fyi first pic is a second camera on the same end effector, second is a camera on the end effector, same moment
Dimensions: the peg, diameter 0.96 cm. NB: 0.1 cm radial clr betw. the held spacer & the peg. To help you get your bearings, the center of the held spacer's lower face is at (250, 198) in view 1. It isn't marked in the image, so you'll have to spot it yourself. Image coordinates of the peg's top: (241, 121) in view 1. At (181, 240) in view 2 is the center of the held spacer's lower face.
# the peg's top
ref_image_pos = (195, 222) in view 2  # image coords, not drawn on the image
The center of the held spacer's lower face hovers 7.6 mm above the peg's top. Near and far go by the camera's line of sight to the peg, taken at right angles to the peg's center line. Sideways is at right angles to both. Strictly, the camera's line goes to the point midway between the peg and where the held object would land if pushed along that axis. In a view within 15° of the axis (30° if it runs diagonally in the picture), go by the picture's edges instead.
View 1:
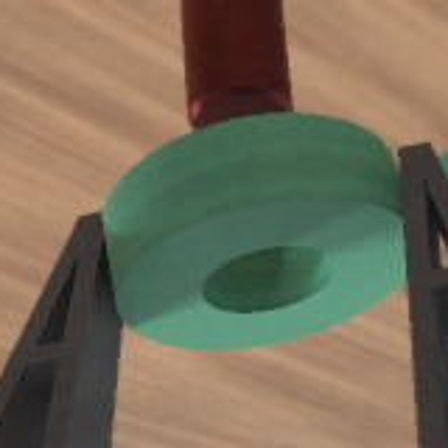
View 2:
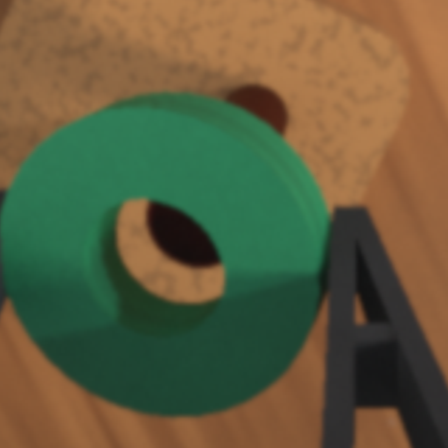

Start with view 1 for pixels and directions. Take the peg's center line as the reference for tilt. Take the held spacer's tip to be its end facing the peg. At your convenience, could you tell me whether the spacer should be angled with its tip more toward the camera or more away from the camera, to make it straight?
Toward

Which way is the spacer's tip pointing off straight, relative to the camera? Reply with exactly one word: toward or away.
away

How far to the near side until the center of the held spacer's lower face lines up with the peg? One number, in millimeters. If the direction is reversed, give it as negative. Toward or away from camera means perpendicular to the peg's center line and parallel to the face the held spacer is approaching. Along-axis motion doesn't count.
+0.6

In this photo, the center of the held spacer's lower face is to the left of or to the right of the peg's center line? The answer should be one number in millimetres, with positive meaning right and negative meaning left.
+0.2

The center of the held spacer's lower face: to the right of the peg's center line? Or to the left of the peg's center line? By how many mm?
right, 0.2 mm

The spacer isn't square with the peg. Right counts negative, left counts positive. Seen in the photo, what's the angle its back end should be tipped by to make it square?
7°

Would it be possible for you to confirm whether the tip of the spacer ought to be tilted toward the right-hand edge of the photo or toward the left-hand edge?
It ought to be tilted toward the right-hand edge.
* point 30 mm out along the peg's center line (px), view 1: (268, 438)
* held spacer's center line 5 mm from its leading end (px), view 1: (261, 247)
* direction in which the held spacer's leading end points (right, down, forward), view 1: [-0.19, -0.86, 0.48]
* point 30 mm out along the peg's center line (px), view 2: (126, 344)
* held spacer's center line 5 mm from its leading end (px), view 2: (163, 257)
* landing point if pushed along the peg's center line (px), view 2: (195, 216)
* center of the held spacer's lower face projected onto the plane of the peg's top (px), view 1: (243, 124)
